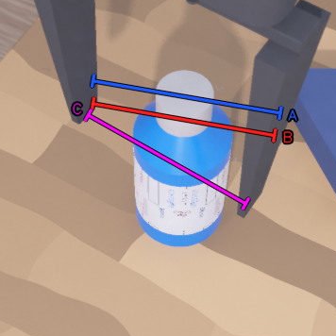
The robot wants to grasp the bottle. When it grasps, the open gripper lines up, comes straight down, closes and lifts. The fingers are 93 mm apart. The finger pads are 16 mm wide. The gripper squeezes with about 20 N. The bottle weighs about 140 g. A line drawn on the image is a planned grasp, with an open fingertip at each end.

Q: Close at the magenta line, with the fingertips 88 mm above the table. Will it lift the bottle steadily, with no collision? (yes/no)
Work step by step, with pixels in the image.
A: Open fingertips: (88, 115) and (245, 203)
Way in: clear.
The fingers overlap it by 4 mm from their tips.
They meet a corner or a slope.
That's too steep for friction to hold.
Answer: no
